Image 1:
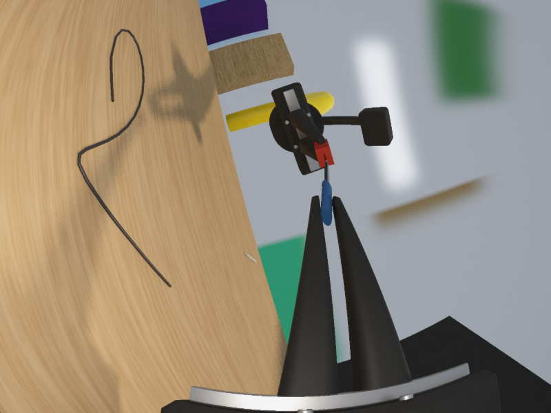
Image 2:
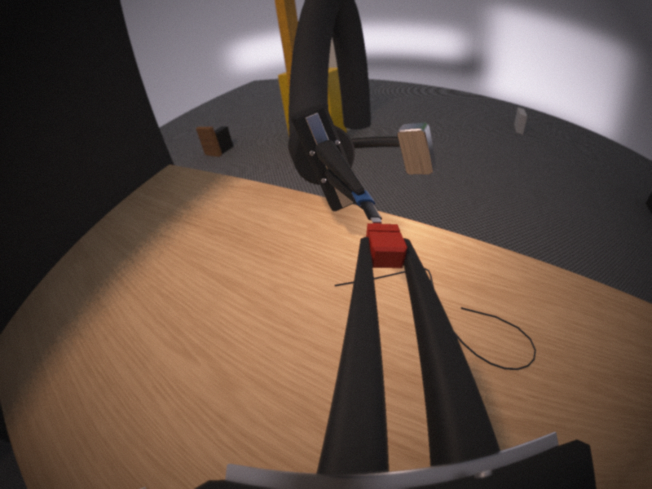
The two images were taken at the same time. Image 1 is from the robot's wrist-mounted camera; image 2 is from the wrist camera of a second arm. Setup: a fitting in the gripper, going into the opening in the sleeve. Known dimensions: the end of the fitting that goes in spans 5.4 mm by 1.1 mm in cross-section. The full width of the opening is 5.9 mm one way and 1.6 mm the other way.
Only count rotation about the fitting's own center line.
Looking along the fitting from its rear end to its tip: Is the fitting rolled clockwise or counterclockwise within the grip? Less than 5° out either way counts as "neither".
Counterclockwise
